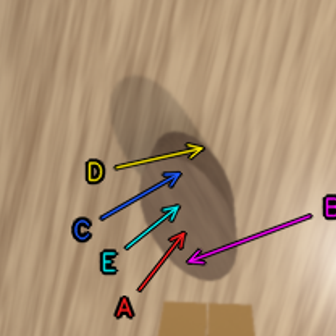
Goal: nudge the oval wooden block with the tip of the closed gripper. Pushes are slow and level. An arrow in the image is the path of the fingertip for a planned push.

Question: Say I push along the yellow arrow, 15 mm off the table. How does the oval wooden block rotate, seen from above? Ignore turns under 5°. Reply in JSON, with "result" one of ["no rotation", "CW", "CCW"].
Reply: {"result": "CW"}
